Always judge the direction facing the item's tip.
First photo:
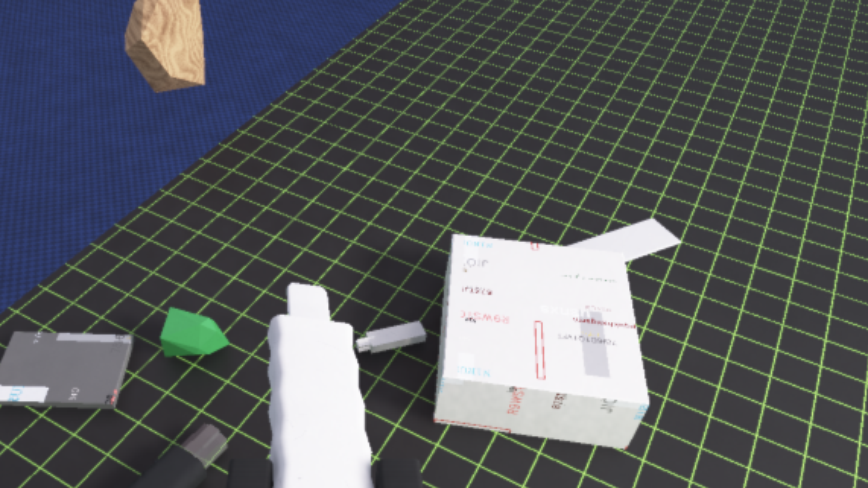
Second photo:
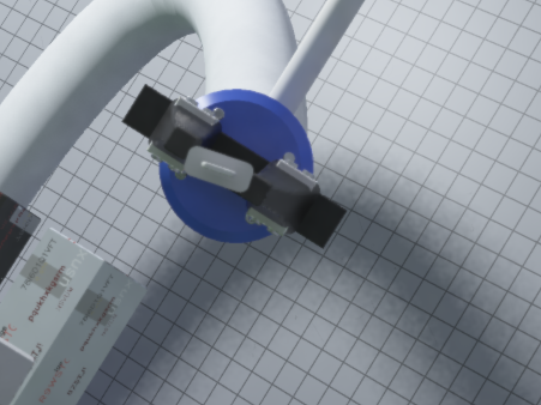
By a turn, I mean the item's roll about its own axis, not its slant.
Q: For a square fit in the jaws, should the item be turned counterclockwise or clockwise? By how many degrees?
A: 13° clockwise
